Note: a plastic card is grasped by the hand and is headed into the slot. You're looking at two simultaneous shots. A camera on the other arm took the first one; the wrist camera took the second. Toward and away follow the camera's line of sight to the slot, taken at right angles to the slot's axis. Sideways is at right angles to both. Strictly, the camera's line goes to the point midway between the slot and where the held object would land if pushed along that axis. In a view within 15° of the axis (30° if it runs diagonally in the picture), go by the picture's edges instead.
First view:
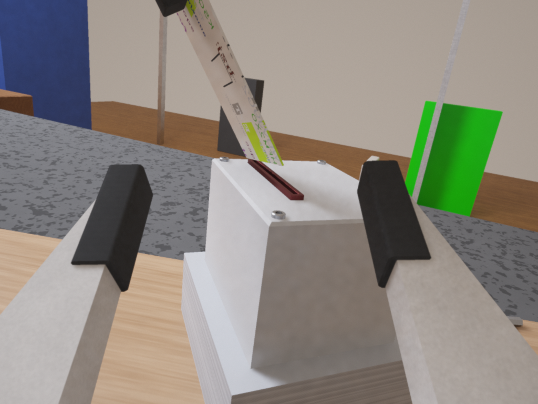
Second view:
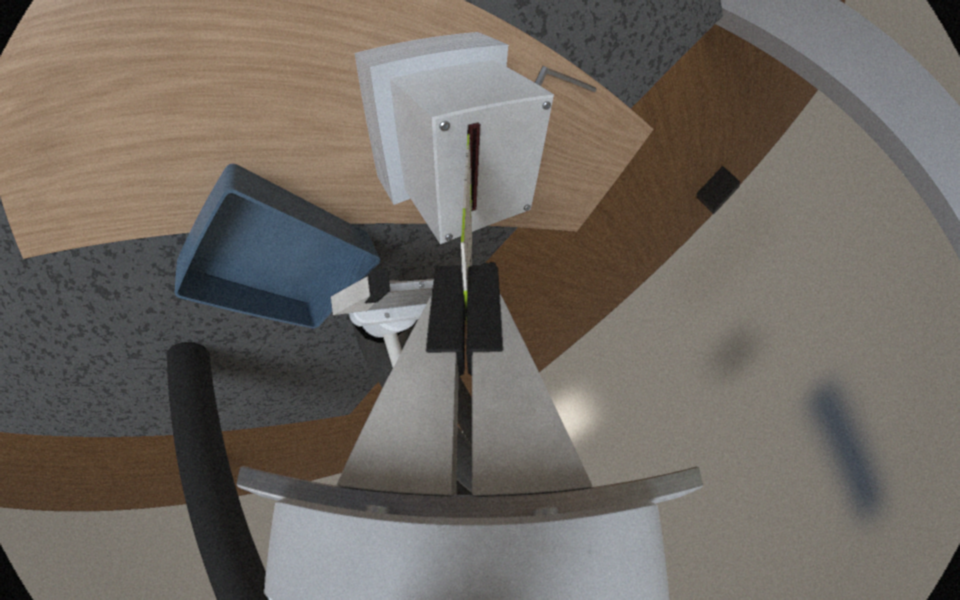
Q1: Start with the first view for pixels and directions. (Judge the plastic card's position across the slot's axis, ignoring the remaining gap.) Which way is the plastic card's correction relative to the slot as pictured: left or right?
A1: Right
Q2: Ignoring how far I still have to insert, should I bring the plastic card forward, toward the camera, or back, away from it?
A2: I should bring it back.
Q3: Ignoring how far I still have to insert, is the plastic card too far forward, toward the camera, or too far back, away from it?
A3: It's too far forward.
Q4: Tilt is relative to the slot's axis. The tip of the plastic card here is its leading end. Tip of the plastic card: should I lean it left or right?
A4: Left.
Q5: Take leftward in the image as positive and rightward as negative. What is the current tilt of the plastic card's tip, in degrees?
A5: -31.5°
